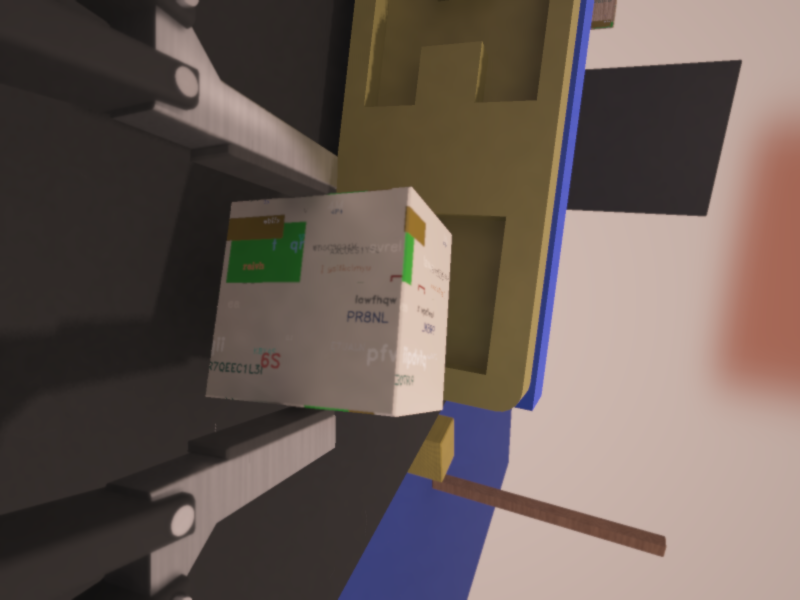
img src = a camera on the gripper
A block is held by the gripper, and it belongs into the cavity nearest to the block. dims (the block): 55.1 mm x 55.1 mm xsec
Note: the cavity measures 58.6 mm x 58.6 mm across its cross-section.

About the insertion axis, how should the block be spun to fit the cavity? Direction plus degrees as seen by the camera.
CW 7°
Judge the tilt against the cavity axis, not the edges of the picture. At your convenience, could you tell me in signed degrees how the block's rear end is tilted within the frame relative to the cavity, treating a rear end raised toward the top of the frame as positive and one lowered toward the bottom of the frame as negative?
+10°
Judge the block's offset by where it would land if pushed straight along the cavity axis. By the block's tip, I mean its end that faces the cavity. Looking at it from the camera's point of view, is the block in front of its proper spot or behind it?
behind
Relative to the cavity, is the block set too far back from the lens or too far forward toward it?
Too far back from the lens, 7.4 mm.
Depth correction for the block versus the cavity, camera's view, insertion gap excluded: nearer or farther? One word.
nearer
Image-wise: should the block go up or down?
Up
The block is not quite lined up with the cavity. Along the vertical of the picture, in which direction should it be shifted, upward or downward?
Upward
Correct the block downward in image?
No
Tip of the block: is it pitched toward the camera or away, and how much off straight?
Away, 2°
